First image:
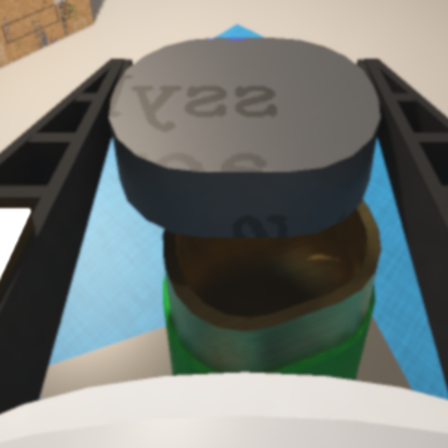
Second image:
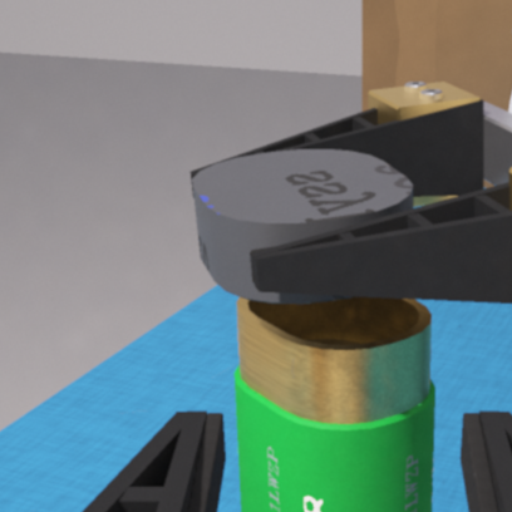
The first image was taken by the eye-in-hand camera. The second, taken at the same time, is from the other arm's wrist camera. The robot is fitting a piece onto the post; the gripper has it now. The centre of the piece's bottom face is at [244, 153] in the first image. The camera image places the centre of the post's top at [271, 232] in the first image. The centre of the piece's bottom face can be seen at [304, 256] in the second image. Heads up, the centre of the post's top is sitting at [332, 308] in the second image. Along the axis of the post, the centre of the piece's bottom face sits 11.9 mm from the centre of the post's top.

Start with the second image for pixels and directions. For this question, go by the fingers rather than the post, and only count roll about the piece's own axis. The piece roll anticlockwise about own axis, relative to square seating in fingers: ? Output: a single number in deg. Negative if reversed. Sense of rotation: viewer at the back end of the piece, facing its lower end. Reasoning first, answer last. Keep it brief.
Across its lower end, its midline runs from [207, 271] to [396, 241]
Square in the fingers, that would run from [207, 271] to [396, 241]
So it's rolled about 0°
Final answer: 0
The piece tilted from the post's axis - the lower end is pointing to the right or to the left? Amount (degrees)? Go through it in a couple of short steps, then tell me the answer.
Lower end at [304, 256]
10 mm back along its center line: [300, 198]
If it were straight, that would be at [303, 197]
The difference has a component of 2.6 px to the left
At about 6.18 px/mm, that's 2.6 / 6.18 = 0.4 mm
Its back end leans asin(0.4 / 10) = 2° that way, so its lower end points to the right
Final answer: Right, 2°
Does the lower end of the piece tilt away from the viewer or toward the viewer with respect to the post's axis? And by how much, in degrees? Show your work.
Lower end at [304, 256]
10 mm back along its center line: [300, 198]
If it were straight, that would be at [303, 197]
The difference has a component of 0.4 px toward the viewer
At about 1.72 px/mm, that's 0.4 / 1.72 = 0.2 mm
Its back end leans asin(0.2 / 10) = 1° that way, so its lower end points away from the viewer
Final answer: Away, 1°
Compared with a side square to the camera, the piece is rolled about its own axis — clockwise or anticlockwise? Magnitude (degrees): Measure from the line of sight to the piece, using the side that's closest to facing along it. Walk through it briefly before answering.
Across its lower end, its midline runs from [207, 271] to [396, 241]
Square to the camera, that would run from [205, 262] to [402, 249]
So it's rolled about 15° anticlockwise
Final answer: Anticlockwise, 15°
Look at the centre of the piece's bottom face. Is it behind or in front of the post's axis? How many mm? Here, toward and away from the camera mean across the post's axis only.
In front, 6.2 mm
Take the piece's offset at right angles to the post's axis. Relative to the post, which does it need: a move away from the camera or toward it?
away
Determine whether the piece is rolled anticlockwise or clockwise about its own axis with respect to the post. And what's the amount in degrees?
Clockwise, 19°
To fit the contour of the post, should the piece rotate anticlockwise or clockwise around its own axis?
Anticlockwise
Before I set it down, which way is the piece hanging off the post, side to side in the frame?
Left
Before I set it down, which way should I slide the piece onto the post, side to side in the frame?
Right
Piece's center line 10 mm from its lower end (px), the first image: [244, 106]
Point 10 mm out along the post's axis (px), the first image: [273, 192]
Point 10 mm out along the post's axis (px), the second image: [331, 254]
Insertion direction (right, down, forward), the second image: [0.01, 0.93, 0.37]
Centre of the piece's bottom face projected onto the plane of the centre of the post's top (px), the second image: [305, 322]
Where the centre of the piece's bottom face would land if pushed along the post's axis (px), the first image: [244, 200]
